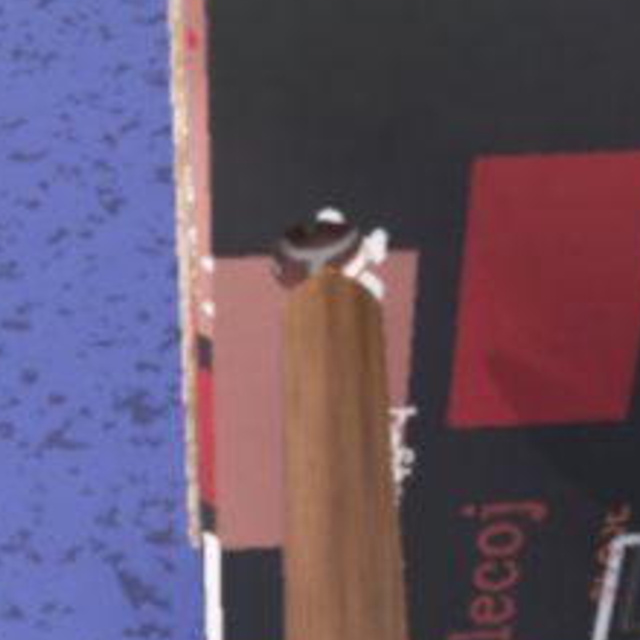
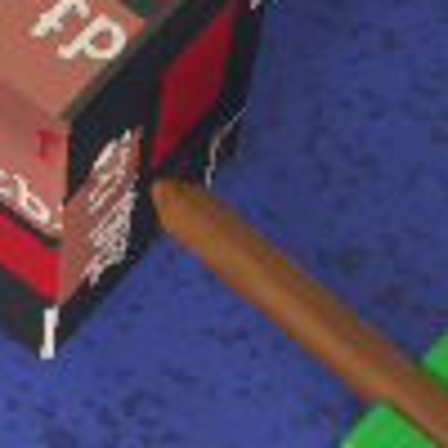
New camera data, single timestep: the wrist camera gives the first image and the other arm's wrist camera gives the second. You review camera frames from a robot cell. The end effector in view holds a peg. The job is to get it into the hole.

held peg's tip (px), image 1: (329, 277)
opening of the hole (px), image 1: (319, 259)
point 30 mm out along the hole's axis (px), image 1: (358, 516)
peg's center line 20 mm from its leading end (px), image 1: (338, 455)
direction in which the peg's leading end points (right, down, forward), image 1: [0.00, -0.71, 0.70]
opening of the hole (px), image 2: (104, 164)
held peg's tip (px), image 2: (156, 184)
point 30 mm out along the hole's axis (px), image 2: (278, 292)
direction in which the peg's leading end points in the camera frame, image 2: [-0.72, -0.64, 0.26]
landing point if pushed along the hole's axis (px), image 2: (106, 147)
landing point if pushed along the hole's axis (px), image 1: (319, 211)
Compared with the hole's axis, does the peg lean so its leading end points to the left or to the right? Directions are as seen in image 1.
right
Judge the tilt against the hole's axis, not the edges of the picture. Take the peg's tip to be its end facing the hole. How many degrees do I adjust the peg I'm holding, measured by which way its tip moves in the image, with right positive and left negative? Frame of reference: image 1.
-4°
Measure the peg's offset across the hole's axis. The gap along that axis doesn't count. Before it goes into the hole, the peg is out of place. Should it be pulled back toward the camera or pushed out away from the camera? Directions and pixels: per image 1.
Pushed out
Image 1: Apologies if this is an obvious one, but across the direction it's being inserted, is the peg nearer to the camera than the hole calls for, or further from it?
nearer
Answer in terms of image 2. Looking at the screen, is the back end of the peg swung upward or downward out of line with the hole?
downward
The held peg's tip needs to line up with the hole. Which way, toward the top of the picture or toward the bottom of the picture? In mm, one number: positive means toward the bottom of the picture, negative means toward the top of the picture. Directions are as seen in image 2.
1.9
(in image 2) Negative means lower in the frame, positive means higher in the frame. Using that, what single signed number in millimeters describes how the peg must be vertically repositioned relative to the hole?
-1.9 mm
